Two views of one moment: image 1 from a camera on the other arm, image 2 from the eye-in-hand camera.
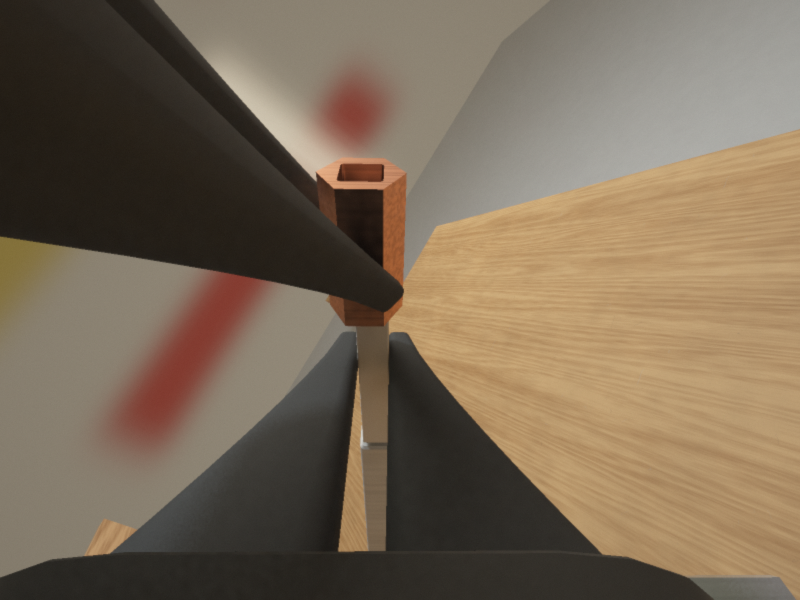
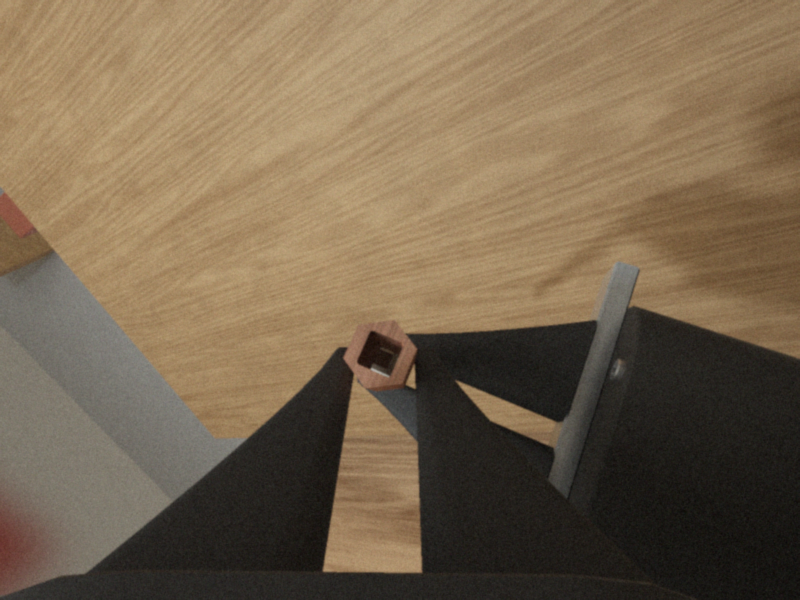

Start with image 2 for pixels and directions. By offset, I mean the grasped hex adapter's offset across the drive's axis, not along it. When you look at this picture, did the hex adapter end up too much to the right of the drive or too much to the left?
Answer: right
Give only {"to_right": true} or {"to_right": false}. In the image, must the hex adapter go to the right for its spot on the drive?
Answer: {"to_right": false}
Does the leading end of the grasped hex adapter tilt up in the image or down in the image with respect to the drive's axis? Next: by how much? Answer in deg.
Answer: 0°
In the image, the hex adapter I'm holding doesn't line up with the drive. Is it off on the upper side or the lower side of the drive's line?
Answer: lower
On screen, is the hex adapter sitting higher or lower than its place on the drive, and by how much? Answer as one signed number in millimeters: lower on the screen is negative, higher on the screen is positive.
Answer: -1.6 mm
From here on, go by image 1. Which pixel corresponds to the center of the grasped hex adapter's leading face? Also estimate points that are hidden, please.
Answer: (366, 306)
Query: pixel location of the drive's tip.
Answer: (372, 302)
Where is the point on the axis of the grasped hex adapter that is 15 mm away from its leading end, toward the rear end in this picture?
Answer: (363, 236)
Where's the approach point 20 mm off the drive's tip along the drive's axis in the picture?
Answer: (369, 205)
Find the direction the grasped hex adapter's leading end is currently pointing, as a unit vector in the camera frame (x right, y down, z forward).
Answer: [-0.02, 0.78, 0.63]
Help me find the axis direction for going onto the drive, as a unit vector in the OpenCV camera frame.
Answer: [-0.02, 0.78, 0.63]
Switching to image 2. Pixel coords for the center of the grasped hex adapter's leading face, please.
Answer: (387, 365)
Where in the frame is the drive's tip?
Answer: (383, 358)
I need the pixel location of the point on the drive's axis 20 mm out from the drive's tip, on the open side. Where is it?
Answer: (376, 349)
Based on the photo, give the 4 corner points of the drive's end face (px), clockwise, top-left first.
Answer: (377, 344), (397, 353), (388, 372), (368, 364)
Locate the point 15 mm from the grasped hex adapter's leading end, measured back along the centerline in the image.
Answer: (383, 359)
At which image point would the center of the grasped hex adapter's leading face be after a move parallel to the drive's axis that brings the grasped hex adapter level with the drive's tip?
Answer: (387, 365)
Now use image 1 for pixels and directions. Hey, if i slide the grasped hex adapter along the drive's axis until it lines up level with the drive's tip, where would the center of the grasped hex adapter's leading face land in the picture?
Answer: (366, 307)
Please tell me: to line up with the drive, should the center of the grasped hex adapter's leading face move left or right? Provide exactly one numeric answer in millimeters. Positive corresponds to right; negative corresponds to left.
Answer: 1.1
